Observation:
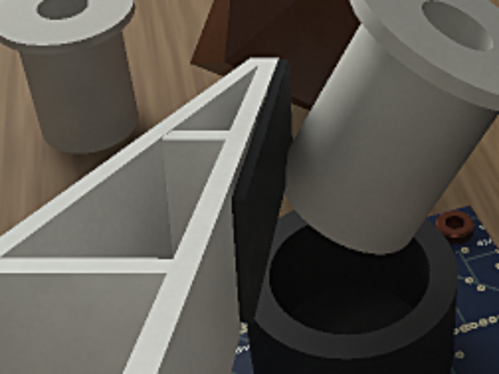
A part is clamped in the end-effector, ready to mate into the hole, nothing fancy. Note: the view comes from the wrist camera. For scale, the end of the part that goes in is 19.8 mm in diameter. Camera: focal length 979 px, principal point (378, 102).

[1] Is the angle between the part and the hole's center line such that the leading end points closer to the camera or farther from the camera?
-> Closer
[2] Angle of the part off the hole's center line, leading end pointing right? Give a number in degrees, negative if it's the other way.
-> -29
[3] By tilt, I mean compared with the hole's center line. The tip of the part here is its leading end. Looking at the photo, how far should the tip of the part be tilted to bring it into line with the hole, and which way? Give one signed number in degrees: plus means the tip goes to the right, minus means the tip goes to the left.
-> 29°
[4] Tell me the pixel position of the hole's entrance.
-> (349, 270)
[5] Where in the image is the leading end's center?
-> (347, 197)
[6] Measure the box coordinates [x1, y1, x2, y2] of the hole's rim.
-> [269, 214, 430, 334]
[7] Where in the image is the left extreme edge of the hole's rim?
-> (268, 274)
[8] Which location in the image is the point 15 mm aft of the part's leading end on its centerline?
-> (402, 111)
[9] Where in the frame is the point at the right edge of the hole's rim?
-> (429, 267)
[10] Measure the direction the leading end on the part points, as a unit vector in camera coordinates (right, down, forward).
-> [-0.47, 0.75, 0.46]
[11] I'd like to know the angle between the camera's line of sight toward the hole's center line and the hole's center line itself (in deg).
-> 43
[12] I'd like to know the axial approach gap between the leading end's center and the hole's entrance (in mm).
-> 14
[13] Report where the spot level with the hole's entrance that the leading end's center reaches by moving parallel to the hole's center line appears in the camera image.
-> (350, 271)
